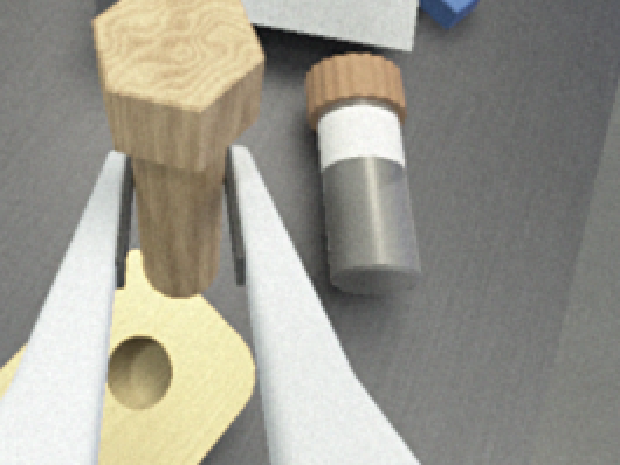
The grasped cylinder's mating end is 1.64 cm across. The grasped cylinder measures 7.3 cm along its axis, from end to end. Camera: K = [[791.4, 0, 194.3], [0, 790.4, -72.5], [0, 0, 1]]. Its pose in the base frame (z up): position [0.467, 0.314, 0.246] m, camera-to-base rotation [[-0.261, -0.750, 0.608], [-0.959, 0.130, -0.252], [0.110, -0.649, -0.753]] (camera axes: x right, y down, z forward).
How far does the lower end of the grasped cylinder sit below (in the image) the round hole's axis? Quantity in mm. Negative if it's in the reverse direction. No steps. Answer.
-10
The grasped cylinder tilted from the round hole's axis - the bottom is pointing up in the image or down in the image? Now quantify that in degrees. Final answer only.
down, 6.6°
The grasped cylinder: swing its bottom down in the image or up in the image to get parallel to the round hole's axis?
up
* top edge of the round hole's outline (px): [141, 334]
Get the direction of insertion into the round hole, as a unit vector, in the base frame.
[0.00, 0.00, -1.00]
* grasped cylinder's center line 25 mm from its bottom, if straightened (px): [193, 215]
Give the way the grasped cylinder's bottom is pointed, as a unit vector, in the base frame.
[-0.14, -0.07, -0.99]
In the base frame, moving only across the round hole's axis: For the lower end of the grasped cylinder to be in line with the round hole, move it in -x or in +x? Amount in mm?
-x, 9 mm
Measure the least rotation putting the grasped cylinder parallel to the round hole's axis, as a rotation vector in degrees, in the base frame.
[4, -8, 0]
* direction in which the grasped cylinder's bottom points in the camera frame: [0.00, 0.74, 0.68]
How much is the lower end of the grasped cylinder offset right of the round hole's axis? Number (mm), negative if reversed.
5
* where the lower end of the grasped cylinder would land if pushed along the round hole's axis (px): [160, 327]
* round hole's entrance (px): [139, 371]
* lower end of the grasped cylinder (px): [180, 259]
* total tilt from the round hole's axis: 9.0°
